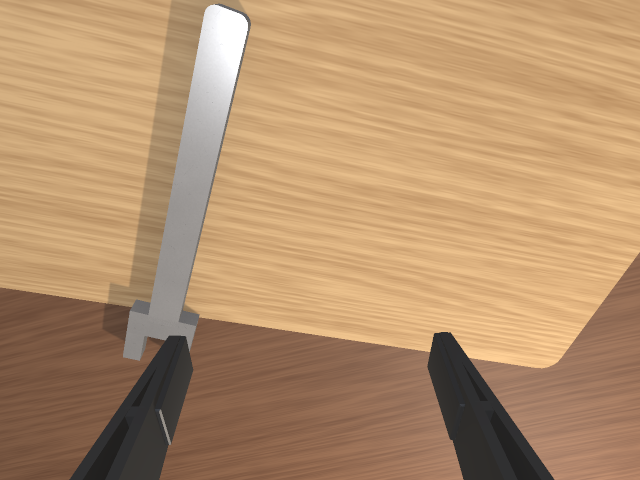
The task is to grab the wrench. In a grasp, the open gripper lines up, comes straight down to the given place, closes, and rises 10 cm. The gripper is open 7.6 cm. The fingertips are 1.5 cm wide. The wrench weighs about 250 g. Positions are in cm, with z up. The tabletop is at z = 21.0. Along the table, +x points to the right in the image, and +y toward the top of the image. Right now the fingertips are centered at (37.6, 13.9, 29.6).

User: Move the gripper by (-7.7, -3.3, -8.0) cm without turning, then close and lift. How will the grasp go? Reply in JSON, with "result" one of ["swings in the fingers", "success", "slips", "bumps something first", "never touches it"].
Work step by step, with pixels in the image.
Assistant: Open fingertips: (88, 284) and (236, 283)
Their height above the table: 0.6 cm
Way in: clear.
The fingers overlap it by 0.3 cm from their tips.
Width at the pads: 2.2 cm
Once gripped, the pads press on it head-on.
Weight: about 250 g
Center of mass: (181, 238), 2.8 cm horizontally from the middle of where it's gripped
The pads can hold that.
Answer: {"result": "success"}

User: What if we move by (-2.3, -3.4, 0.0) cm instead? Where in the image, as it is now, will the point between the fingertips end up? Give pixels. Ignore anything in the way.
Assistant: (249, 419)

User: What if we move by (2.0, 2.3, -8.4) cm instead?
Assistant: (353, 178)

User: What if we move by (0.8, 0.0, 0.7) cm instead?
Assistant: (338, 368)

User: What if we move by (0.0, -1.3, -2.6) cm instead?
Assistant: (311, 325)
